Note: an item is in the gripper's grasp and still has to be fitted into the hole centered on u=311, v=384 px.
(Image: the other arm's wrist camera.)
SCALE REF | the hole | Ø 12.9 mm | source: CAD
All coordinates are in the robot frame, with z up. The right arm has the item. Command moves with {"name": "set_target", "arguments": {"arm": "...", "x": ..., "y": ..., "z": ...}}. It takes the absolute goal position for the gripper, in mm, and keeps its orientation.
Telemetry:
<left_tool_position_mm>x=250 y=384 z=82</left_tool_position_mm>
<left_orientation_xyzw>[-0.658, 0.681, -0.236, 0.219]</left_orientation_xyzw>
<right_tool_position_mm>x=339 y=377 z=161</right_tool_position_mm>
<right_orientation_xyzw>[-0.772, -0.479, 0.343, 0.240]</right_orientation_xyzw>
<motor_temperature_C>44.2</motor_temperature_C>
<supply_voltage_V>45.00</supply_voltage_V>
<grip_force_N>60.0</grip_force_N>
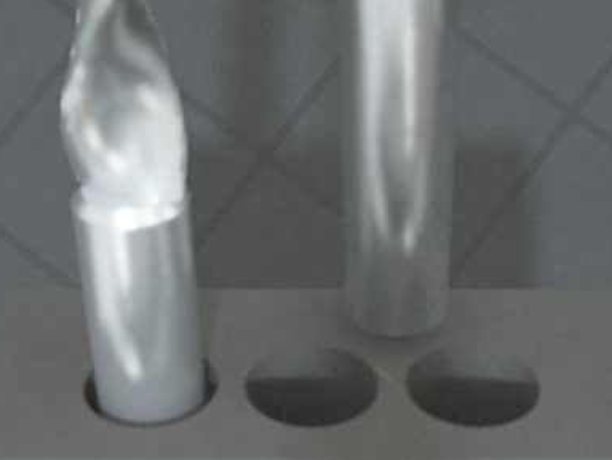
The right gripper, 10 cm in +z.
{"name": "set_target", "arguments": {"arm": "right", "x": 339, "y": 377, "z": 261}}
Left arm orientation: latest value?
[-0.658, 0.681, -0.236, 0.219]
